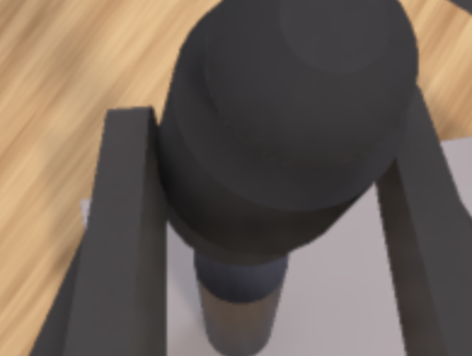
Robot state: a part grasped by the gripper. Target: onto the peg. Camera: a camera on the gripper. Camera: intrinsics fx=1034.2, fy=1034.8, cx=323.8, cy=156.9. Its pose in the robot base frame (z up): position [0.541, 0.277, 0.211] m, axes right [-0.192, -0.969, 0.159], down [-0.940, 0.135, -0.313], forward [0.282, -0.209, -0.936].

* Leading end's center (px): (242, 184)
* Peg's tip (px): (241, 256)
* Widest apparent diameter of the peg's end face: 96 px
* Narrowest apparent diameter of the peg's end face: 93 px
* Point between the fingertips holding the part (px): (266, 125)
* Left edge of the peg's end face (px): (193, 255)
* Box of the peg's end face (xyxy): [193, 210, 288, 304]
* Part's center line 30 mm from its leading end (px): (306, 69)
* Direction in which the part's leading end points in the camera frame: [-0.23, 0.31, 0.92]
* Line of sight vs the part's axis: 19°
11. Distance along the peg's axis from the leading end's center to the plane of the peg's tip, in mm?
Can't tell exactly when looking along the axis: probably 15 to 29 mm. A look from the side would help.
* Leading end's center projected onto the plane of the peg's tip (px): (240, 242)
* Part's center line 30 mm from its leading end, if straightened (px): (245, 70)
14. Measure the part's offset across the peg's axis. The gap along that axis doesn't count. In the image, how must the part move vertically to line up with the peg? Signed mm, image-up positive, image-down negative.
-1.7 mm
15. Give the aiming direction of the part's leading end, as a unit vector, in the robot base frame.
[0.02, 0.07, -1.00]
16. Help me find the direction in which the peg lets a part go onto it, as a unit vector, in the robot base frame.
[0.00, -0.08, -1.00]
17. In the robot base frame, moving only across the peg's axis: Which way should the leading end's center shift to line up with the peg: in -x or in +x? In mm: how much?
-x, 1.7 mm
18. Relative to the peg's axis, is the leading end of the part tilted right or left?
Left
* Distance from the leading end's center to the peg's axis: 1.7 mm
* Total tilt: 9°
